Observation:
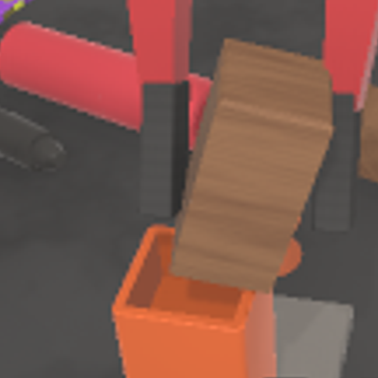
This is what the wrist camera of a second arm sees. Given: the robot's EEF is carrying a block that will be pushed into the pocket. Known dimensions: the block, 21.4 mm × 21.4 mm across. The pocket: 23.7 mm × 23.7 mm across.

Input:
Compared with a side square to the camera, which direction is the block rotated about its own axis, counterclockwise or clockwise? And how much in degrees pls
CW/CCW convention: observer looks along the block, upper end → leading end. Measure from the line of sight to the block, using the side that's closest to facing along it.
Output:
9.6° counterclockwise
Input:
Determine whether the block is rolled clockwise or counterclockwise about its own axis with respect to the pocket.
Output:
counterclockwise
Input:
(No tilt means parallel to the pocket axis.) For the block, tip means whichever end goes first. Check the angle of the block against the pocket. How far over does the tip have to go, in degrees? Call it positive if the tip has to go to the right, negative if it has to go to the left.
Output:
+16.0°
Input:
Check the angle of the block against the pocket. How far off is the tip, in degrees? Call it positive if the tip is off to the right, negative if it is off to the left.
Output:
-16.0°
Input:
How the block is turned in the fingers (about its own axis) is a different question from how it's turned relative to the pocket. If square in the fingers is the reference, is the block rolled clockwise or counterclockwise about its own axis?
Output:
counterclockwise
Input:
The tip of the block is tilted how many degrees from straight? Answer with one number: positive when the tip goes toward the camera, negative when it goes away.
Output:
-4.8°
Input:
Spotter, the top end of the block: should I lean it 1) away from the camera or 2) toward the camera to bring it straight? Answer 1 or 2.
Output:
1
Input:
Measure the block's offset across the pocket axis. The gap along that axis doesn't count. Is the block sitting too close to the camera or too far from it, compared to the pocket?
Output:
Too far
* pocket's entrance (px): [193, 274]
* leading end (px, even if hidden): [221, 250]
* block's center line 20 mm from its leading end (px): [243, 183]
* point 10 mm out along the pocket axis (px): [189, 239]
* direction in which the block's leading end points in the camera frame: [-0.28, 0.67, 0.69]
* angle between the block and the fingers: 34.7°
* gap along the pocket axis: 3.4 mm
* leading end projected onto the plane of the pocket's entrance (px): [222, 262]
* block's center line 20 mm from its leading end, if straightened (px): [215, 177]
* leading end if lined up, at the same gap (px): [191, 262]
